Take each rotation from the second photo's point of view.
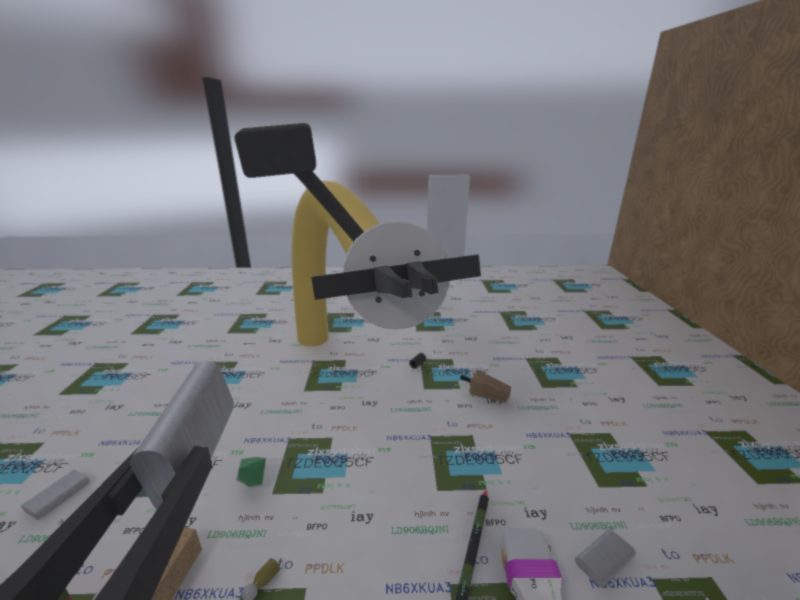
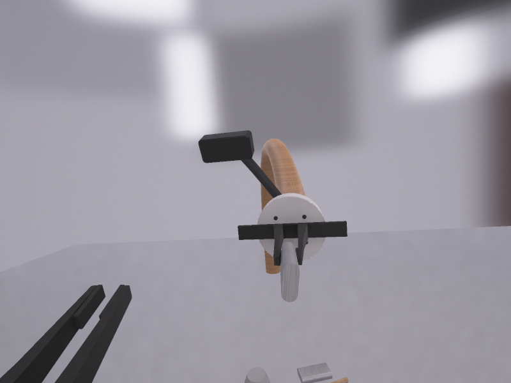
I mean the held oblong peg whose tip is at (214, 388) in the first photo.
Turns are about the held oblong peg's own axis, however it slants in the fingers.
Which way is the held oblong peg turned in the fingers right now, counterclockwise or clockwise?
Clockwise

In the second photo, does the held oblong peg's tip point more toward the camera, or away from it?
Toward

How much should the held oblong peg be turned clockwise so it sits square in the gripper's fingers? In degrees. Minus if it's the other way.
-8.2
